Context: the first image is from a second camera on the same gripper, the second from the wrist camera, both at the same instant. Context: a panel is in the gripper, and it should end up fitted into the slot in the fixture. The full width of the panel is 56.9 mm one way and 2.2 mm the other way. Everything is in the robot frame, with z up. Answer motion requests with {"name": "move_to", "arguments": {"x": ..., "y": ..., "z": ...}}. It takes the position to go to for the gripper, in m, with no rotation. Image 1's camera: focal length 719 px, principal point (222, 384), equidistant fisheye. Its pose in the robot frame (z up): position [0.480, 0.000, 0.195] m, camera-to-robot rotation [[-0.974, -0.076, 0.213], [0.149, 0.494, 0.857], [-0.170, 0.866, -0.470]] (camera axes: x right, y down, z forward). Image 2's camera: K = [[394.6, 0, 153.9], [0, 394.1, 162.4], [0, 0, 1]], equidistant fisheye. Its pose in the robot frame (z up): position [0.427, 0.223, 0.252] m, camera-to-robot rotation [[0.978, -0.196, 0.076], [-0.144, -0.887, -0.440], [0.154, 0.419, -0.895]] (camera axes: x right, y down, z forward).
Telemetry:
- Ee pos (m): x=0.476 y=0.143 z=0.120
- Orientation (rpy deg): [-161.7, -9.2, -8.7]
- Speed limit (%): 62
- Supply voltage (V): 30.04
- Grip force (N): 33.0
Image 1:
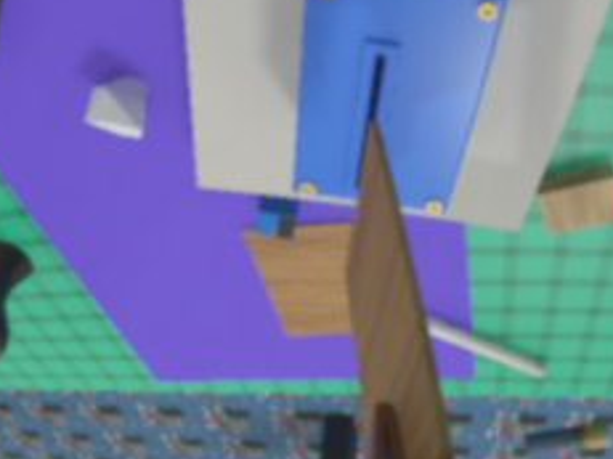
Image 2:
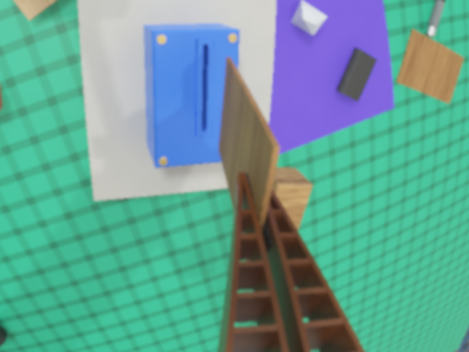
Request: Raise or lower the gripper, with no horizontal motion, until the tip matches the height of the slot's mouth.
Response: {"name": "move_to", "arguments": {"x": 0.476, "y": 0.143, "z": 0.086}}
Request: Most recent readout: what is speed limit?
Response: 62%
